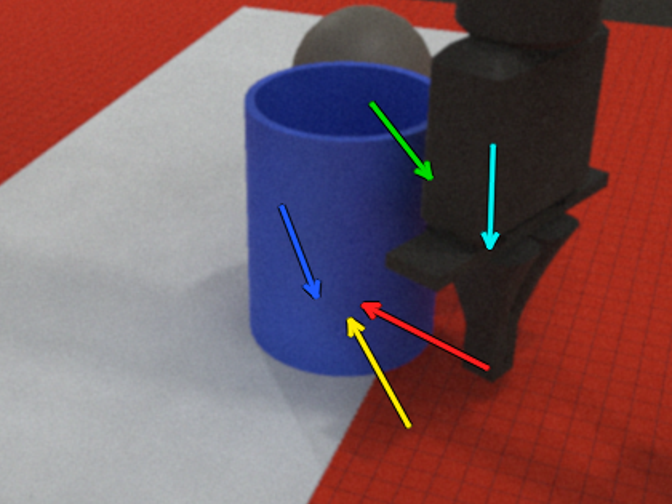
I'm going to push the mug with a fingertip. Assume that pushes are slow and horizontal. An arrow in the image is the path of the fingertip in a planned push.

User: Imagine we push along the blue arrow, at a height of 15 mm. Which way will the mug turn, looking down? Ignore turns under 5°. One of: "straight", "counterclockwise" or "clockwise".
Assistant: counterclockwise
